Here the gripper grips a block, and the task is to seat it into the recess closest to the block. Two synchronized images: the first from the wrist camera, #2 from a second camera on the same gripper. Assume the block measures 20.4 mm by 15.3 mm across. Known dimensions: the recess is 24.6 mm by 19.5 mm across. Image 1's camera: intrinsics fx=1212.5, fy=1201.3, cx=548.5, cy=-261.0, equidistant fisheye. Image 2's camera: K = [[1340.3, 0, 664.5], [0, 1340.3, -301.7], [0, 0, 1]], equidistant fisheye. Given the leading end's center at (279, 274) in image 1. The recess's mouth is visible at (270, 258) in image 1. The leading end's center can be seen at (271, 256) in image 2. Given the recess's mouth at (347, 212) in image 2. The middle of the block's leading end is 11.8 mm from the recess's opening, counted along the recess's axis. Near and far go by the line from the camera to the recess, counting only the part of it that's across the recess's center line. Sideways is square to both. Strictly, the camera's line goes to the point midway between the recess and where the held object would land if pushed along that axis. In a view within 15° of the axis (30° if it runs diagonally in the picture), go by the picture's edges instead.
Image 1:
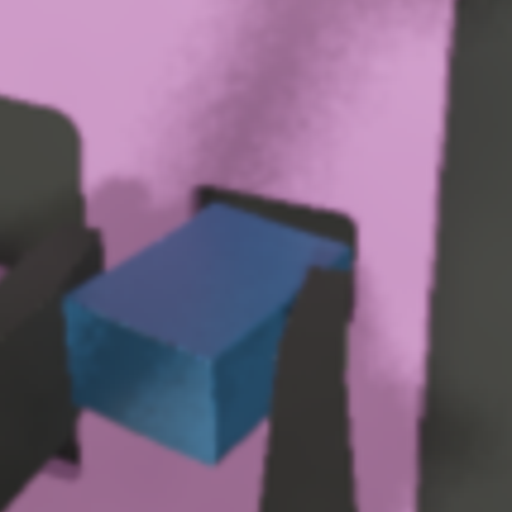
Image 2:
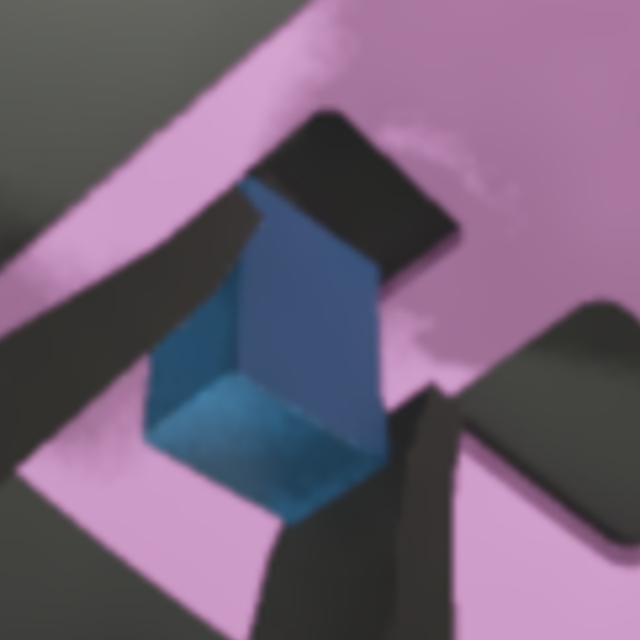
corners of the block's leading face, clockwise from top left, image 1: (213, 200), (352, 247), (348, 347), (213, 298)
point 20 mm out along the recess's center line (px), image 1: (221, 329)
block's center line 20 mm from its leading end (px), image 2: (266, 381)
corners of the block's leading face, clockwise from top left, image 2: (162, 242), (247, 172), (380, 267), (293, 331)
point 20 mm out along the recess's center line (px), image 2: (317, 301)
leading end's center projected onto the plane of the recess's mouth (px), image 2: (291, 207)
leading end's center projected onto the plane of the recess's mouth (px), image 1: (305, 234)

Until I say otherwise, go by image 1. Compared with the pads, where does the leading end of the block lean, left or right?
right

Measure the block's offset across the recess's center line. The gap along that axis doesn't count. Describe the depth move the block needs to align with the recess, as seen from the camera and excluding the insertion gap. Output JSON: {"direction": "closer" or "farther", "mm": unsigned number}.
{"direction": "farther", "mm": 6.6}

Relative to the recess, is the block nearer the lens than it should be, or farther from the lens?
Nearer

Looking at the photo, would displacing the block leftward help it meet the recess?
Yes

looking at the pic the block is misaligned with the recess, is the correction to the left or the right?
to the left

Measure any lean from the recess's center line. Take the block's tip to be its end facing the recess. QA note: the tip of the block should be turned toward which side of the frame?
Left

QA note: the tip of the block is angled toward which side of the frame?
Right

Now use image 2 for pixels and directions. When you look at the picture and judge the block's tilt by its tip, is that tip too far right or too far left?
The tip is too far left.

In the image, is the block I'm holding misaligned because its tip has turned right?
No

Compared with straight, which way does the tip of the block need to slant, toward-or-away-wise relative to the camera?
Away from the camera

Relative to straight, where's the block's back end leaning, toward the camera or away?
It's leaning away from the camera.
